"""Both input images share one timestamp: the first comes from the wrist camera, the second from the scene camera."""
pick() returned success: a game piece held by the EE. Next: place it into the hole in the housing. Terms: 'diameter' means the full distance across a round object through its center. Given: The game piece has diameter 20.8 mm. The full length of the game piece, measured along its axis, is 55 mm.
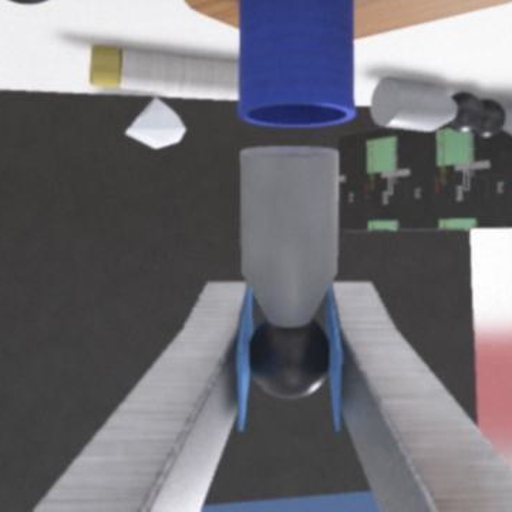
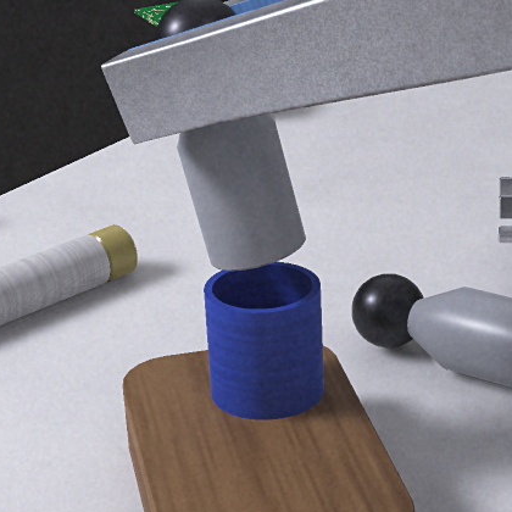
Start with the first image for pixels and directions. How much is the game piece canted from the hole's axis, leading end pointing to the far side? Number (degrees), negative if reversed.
-13

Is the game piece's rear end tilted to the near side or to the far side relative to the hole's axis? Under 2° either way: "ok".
Far side

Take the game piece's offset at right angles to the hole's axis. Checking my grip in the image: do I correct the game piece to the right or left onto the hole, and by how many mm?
Right, 1 mm

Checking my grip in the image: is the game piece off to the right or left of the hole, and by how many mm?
Left, 1 mm

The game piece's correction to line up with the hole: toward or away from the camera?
Toward

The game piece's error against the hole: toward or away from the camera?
Away

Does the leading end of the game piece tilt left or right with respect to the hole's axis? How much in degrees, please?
0°
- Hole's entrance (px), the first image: [296, 115]
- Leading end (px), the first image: [289, 150]
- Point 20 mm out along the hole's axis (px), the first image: [296, 209]
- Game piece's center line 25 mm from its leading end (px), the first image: [289, 264]
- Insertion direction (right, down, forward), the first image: [0.00, -0.99, 0.11]
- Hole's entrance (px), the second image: [262, 286]
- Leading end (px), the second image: [258, 251]
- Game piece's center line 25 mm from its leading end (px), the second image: [227, 139]
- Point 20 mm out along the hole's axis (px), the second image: [257, 199]
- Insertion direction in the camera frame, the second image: [0.03, 0.90, 0.44]
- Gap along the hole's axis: 7 mm
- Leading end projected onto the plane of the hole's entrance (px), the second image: [260, 282]
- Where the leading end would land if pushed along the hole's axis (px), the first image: [289, 116]
